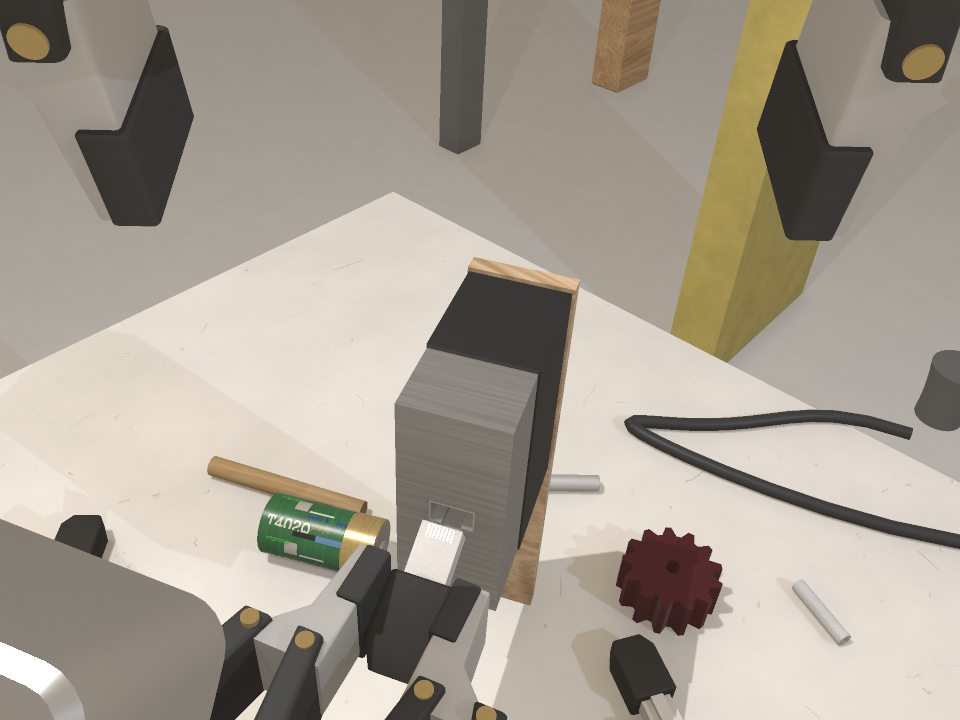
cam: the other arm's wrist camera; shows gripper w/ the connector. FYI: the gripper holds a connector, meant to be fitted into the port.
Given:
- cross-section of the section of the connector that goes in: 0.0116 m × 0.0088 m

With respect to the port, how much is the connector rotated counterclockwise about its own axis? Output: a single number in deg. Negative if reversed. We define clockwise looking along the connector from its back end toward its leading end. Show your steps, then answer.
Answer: Across its leading end, its midline runs from [424, 522] to [464, 534]
Matched to the port, that would run from [424, 522] to [464, 534]
So it's rolled about 0°
=> 0
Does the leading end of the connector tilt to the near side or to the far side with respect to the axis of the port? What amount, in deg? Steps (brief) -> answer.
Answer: If it were straight, the connector would be seen about 53° from end-on
It's seen about 79° from end-on
Its back end leans 79 - 53 = 26° to the far side, so its leading end points to the near side
=> Near side, 26 degrees
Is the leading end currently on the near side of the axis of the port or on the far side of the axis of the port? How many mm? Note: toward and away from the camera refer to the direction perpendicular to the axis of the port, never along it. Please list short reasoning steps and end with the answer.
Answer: Leading end at [444, 528], port at [451, 516]
Gap along the axis ≈ 5.9 mm
Pushed straight in, it lands at [451, 512]
Its miss has a component of 3.8 px to the near side
Scale that way ≈ 2.26 px/mm
Offset = 3.8 / 2.26 = 1.7 mm
=> Near side, 1.7 mm
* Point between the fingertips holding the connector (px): [423, 594]
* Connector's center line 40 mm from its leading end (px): [392, 676]
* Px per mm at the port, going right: 3.6
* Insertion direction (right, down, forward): [0.30, -0.60, 0.74]
